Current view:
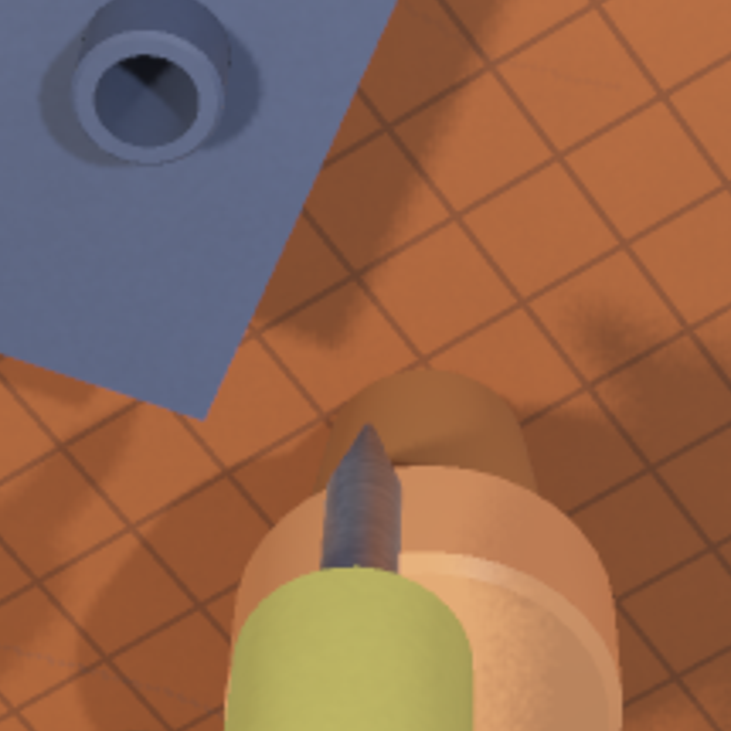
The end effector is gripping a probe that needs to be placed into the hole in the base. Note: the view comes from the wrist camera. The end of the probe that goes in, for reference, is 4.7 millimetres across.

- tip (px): (368, 428)
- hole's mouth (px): (146, 101)
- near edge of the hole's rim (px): (150, 55)
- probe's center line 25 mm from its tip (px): (352, 684)
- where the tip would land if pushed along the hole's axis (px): (372, 339)
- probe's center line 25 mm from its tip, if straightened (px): (357, 702)
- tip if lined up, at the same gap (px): (130, 180)

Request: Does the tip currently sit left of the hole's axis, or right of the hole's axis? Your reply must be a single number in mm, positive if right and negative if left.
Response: +16

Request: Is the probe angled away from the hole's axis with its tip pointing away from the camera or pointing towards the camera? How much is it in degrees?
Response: away, 3°

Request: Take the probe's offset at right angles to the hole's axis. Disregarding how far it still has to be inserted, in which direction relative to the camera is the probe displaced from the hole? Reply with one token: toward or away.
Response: away
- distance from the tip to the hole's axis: 23 mm
